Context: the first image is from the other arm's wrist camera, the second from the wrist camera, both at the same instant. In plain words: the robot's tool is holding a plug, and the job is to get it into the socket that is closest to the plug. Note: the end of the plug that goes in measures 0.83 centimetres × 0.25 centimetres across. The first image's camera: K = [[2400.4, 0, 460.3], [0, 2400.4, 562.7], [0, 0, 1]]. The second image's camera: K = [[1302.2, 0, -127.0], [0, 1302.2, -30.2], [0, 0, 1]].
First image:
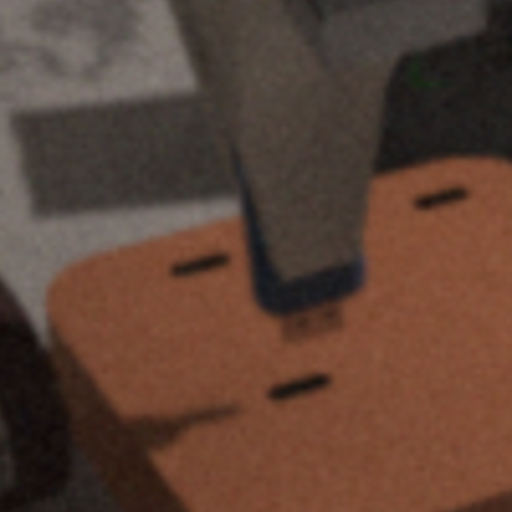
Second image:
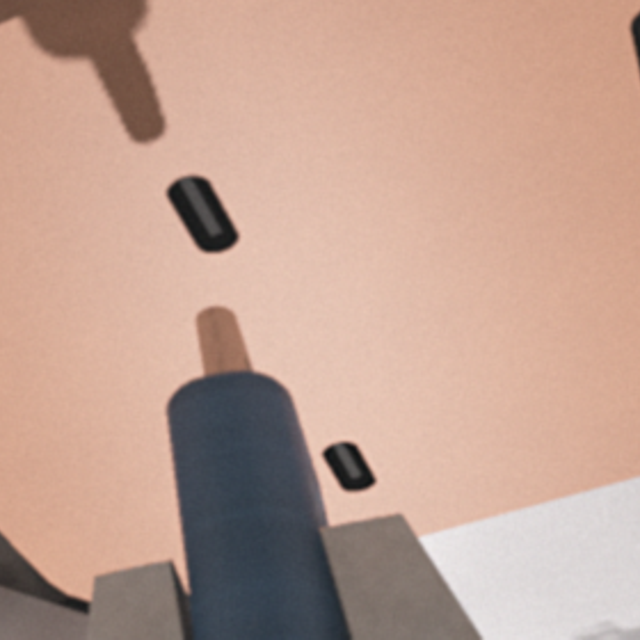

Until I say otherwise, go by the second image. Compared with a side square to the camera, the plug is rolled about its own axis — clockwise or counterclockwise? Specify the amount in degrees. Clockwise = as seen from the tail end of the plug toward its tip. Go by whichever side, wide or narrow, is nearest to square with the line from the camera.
5.9 degrees counterclockwise
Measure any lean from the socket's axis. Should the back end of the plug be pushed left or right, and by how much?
Right, 4.9°
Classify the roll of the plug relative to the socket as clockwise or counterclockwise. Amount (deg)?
7.1 degrees clockwise
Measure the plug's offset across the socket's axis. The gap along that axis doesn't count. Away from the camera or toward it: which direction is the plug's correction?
Toward the camera.
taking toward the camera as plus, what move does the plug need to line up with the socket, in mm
+1.5 mm
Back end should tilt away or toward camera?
away
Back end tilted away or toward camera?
toward
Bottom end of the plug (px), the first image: (314, 332)
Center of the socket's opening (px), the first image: (299, 387)
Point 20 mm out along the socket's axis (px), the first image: (299, 256)
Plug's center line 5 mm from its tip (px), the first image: (311, 302)
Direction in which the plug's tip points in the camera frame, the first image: [0.03, 0.66, 0.75]
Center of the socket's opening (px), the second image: (203, 215)
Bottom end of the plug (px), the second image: (225, 346)
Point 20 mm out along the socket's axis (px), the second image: (289, 495)
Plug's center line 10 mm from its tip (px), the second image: (251, 488)
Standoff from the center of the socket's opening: 9.1 mm
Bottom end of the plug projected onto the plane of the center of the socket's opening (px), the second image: (192, 233)
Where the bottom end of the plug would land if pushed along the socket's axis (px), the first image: (313, 389)
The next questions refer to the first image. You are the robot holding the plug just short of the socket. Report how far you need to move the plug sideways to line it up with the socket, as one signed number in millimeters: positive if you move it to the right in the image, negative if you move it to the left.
-1.8 mm
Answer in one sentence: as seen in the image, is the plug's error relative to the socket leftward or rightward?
Its error is rightward.
